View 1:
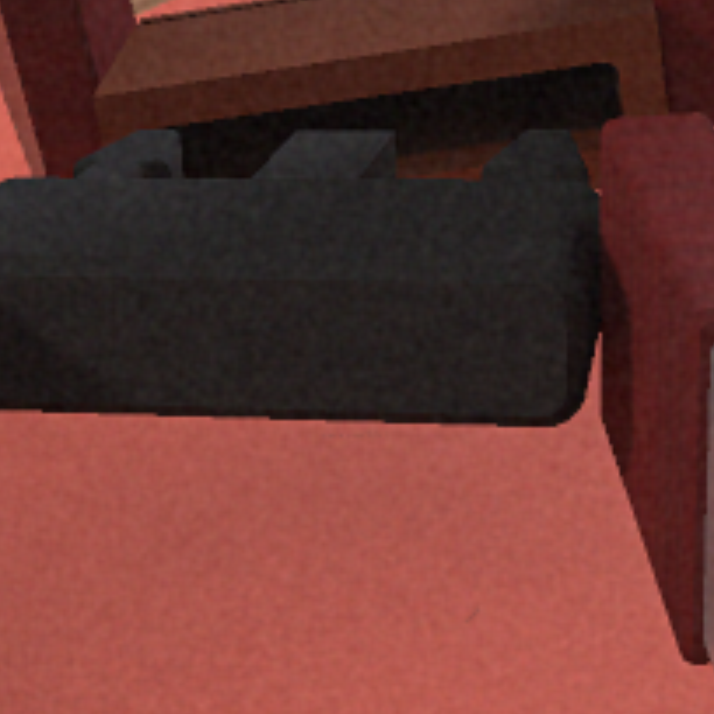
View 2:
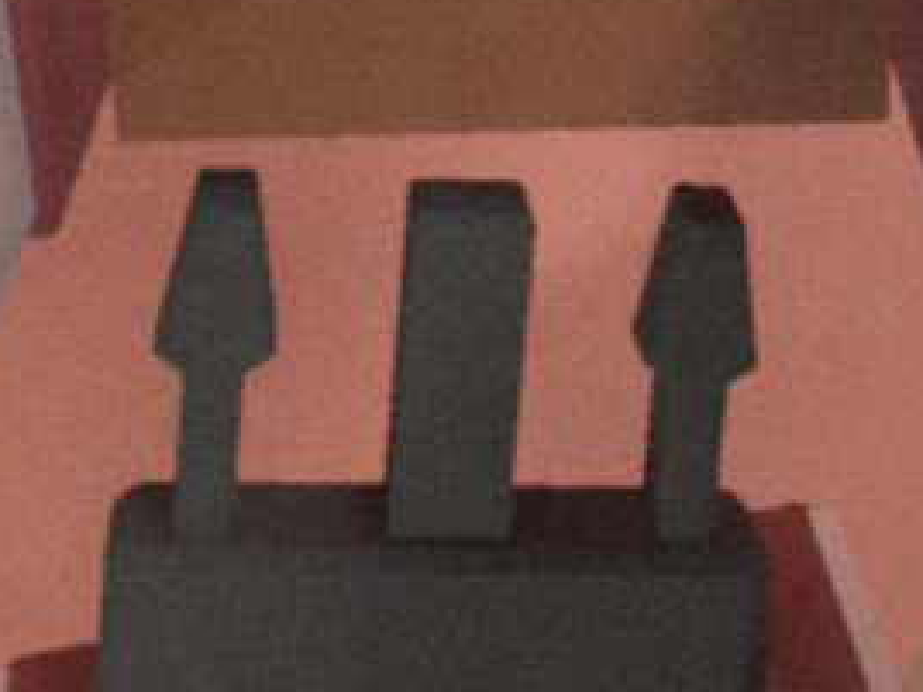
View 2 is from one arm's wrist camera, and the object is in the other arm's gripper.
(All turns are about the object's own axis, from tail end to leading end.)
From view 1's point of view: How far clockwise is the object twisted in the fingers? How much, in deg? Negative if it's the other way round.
+1
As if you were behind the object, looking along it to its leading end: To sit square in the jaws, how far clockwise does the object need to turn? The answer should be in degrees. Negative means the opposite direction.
-1
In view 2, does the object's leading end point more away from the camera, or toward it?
Toward
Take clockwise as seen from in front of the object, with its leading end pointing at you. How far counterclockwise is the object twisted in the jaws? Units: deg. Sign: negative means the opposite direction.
+1
